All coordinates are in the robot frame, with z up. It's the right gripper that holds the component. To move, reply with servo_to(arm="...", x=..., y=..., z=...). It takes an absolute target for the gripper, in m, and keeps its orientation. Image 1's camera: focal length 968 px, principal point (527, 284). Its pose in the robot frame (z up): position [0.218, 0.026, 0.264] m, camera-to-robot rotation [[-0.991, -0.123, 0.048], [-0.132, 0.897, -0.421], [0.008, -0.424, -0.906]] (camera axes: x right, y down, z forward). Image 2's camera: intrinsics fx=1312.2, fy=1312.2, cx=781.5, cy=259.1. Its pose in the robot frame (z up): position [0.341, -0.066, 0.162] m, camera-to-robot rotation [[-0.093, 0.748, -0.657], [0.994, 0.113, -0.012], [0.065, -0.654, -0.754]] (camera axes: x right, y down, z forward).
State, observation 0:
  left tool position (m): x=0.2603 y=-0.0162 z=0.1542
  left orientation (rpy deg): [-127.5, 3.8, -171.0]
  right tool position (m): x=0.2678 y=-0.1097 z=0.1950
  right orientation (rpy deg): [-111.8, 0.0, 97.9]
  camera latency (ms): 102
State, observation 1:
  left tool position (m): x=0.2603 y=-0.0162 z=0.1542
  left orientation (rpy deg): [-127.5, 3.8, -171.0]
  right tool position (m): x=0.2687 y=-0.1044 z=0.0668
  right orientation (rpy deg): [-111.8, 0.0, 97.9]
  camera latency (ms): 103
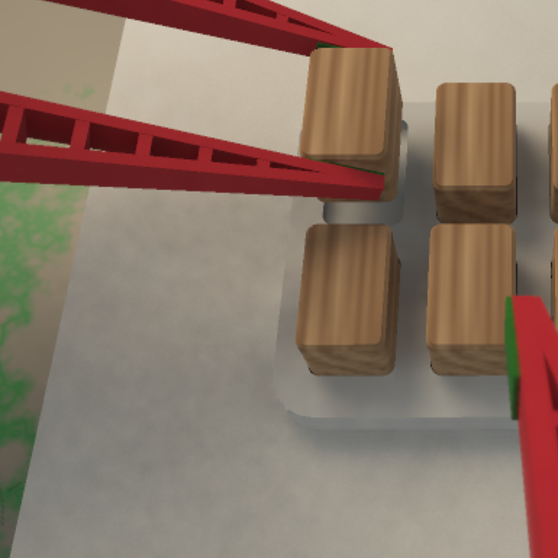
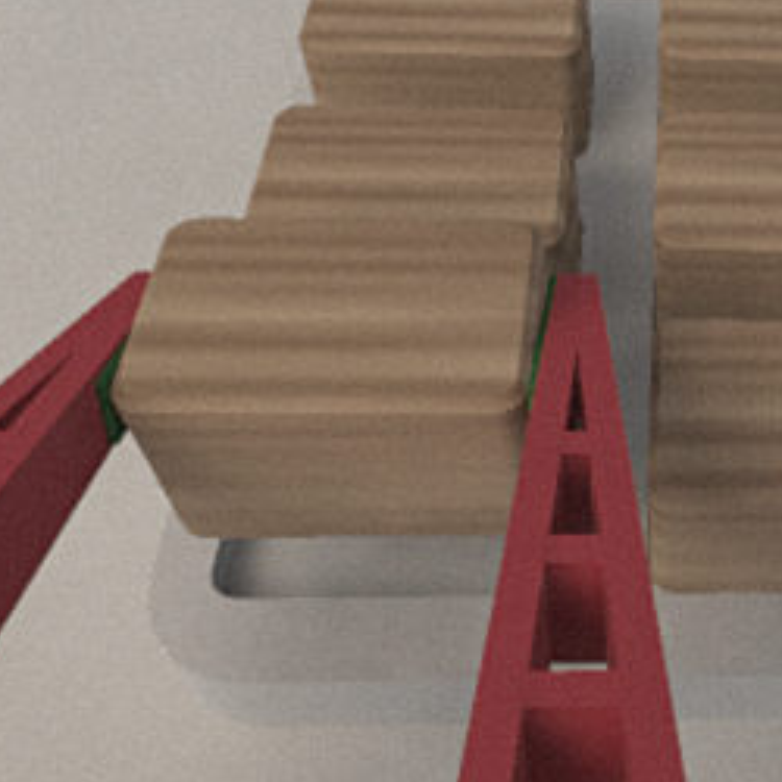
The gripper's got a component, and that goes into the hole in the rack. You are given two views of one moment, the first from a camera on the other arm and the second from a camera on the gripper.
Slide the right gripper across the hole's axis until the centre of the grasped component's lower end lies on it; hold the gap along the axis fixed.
servo_to(arm="right", x=0.2687, y=-0.1044, z=0.0668)
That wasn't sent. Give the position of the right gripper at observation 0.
x=0.2678 y=-0.1097 z=0.1950
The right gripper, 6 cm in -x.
servo_to(arm="right", x=0.2087, y=-0.1044, z=0.0668)
